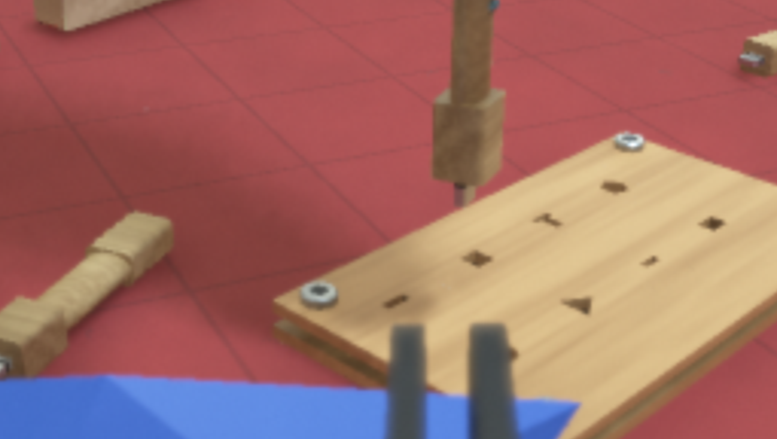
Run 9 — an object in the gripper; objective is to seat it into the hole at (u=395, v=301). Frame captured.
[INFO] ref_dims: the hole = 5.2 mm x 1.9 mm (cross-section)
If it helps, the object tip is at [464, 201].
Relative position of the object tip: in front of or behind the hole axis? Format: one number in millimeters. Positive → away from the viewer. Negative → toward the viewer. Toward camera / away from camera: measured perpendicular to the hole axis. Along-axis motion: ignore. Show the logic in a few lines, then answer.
Bottom at [464, 201], hole at [395, 301]
Gap along the axis ≈ 21.4 mm
Pushed straight in, it lands at [454, 319]
Its miss has a component of 14.0 px toward the viewer
Scale that way ≈ 3.08 px/mm
Offset = 14.0 / 3.08 = 4.5 mm
Final answer: -4.5
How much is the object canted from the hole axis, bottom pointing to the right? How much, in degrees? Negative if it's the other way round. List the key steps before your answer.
Bottom at [464, 201]
20 mm back along its center line: [470, 75]
If it were straight, that would be at [475, 77]
The difference has a component of 4.6 px to the left
At about 6.86 px/mm, that's 4.6 / 6.86 = 0.7 mm
Its top leans asin(0.7 / 20) = 2° that way, so its bottom points to the right
Final answer: 2
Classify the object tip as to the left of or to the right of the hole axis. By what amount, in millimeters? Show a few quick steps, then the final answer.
Bottom at [464, 201], hole at [395, 301]
Gap along the axis ≈ 21.4 mm
Pushed straight in, it lands at [454, 319]
Its miss has a component of 60.5 px to the right
Scale that way ≈ 6.02 px/mm
Offset = 60.5 / 6.02 = 10.0 mm
Final answer: Right, 10.0 mm
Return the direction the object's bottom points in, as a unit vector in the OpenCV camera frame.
[0.01, 0.86, 0.51]
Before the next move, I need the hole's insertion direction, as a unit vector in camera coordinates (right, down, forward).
[-0.02, 0.84, 0.55]
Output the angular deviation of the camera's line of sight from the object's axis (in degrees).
66°
